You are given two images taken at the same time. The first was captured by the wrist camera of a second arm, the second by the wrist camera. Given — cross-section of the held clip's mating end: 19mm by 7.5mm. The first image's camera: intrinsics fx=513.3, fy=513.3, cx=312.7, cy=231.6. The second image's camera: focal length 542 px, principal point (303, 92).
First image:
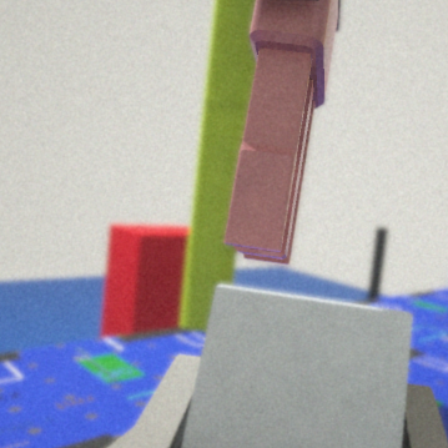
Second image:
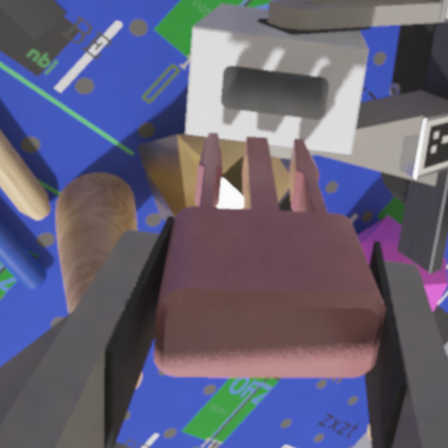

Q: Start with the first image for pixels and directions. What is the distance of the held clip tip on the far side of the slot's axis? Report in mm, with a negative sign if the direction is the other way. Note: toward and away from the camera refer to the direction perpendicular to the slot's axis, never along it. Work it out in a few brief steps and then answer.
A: The first image: tip at (260, 255), slot at (315, 319)
The second image: tip at (254, 155), slot at (274, 93)
Let g be the gap along the axis, d the offset away from the first image's camera, and s the offset to the right in the first image
s ≈ -9.2 mm
In the first image it looks 8.0 mm out along the axis: 0.99 g - 0.15 d - 0.01 s = 8.0
In the second image it looks -0.9 mm across the axis (right is positive): -0.98 d - 0.2 s = -0.9
Solving: g = 8.4 mm, d = 2.8 mm
=> 2.8
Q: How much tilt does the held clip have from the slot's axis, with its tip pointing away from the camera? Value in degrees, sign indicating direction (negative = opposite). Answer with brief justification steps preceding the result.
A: Tip at (260, 255)
30 mm back along its center line: (292, 66)
If it were straight, that would be at (293, 81)
The difference has a component of 15.6 px towards the camera
At about 3.7 px/mm, that's 15.6 / 3.7 = 4.2 mm
Its back end leans asin(4.2 / 30) = 8° that way, so its tip points away from the camera
=> 8
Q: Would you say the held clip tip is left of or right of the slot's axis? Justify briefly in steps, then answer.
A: Tip at (260, 255), slot at (315, 319)
Gap along the axis ≈ 8.4 mm
Pushed straight in, it lands at (249, 312)
Its miss has a component of 66.3 px left
Scale that way ≈ 7.2 px/mm
Offset = 66.3 / 7.2 = 9.2 mm
=> Left
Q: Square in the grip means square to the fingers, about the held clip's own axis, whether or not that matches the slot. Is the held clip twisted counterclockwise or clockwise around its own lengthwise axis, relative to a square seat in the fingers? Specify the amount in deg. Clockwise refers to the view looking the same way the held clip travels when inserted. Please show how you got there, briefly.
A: Across its tip, its midline runs from (234, 251) to (285, 258)
Square in the fingers, that would run from (234, 251) to (285, 258)
So it's rolled about 0°
=> 0°
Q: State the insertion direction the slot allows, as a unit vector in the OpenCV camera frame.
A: [-0.15, 0.94, -0.31]
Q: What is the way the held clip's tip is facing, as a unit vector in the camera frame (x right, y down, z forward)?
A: [-0.15, 0.97, -0.17]
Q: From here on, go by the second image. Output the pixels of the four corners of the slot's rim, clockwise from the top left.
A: (223, 64), (330, 78), (323, 120), (219, 107)
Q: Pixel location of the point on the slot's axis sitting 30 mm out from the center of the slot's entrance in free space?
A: (259, 155)
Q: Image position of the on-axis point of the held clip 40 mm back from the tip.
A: (268, 303)
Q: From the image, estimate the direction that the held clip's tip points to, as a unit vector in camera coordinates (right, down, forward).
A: [-0.12, -0.30, 0.95]
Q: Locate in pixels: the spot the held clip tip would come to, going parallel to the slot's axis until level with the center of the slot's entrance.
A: (259, 138)
